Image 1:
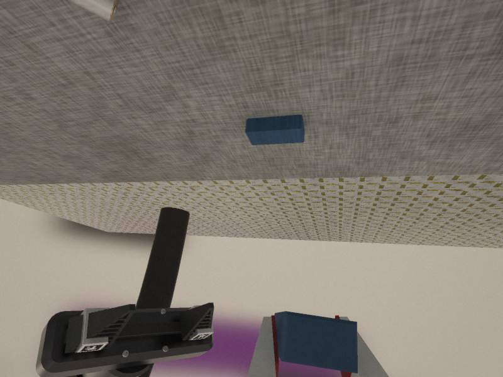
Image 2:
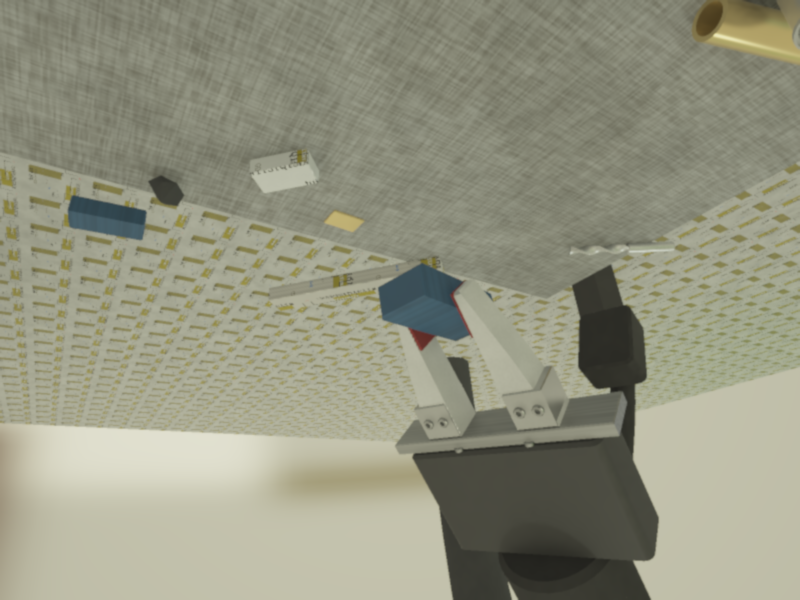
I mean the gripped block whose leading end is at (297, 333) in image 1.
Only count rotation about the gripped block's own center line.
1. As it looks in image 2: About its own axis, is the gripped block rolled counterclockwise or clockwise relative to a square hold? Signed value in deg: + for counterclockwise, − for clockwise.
7.9
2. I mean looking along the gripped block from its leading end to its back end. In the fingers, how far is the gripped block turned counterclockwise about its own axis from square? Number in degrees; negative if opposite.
7.9
